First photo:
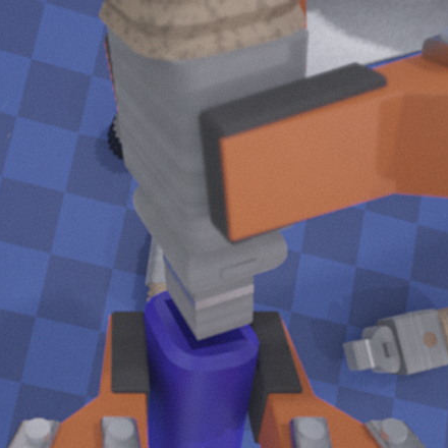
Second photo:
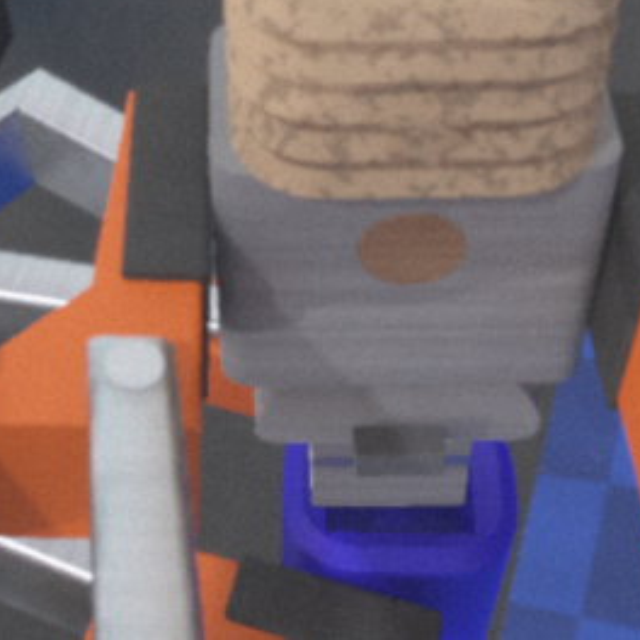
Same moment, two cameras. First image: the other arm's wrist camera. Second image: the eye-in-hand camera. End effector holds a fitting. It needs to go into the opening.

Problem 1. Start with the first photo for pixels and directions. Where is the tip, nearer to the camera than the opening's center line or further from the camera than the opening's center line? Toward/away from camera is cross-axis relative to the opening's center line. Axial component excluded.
nearer
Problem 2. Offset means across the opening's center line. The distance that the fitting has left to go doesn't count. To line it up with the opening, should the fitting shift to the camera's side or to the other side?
the other side
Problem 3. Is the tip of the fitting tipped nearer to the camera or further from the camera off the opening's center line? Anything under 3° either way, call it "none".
further
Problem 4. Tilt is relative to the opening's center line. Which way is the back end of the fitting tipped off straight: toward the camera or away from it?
The back end is tipped toward the camera.
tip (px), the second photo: (383,460)
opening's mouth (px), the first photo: (203,318)
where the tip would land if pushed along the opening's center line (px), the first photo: (205,324)
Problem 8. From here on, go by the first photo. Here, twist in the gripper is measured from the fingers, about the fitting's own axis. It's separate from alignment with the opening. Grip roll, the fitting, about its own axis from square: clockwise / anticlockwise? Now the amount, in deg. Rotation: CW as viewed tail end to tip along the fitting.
0°
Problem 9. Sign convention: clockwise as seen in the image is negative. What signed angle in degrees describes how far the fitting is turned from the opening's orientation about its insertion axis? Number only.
2
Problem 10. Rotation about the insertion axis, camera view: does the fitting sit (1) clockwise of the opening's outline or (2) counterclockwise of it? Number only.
2
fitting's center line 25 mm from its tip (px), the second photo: (392,323)
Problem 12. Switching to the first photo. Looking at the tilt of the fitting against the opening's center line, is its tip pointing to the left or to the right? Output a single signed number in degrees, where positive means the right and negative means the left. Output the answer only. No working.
6
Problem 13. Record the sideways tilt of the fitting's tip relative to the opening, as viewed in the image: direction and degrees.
Right, 6°
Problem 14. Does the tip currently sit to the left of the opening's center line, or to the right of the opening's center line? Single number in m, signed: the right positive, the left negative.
0.0006
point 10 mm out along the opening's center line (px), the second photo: (403,442)
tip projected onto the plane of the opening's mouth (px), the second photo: (380,479)
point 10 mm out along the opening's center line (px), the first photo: (207,280)
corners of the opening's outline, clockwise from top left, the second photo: (323,432), (467,434), (475,534), (325,531)
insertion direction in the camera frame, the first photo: [0.01, 0.80, 0.59]
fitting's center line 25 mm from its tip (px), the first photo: (203,203)
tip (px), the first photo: (207,306)
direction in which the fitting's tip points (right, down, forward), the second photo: [0.04, 0.76, 0.65]
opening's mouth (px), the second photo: (397,482)
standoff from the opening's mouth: 0.0048 m
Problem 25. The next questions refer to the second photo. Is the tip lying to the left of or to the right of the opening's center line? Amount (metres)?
left, 0.0019 m
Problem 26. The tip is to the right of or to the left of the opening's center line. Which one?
left
